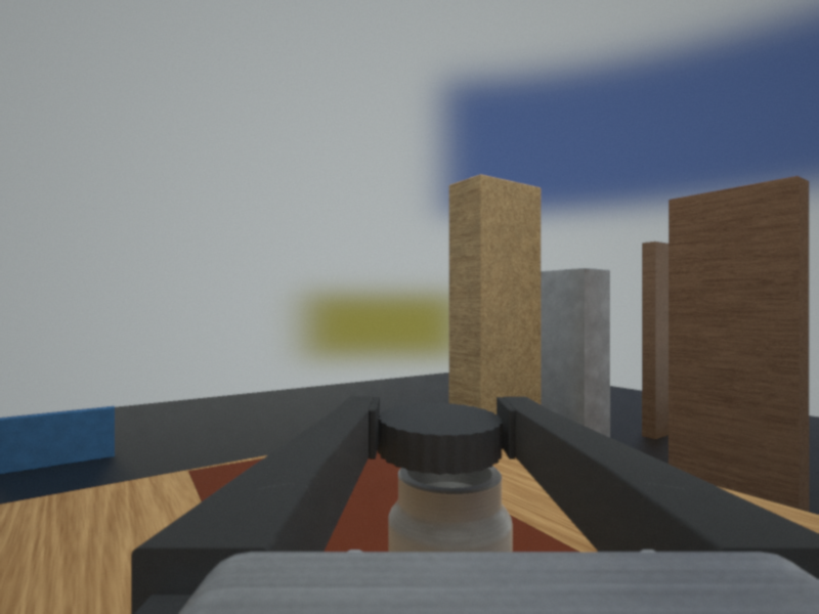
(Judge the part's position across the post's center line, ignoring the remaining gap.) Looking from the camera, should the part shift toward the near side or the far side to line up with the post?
Far side

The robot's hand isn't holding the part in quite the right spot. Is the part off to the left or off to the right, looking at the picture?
It's off to the left.
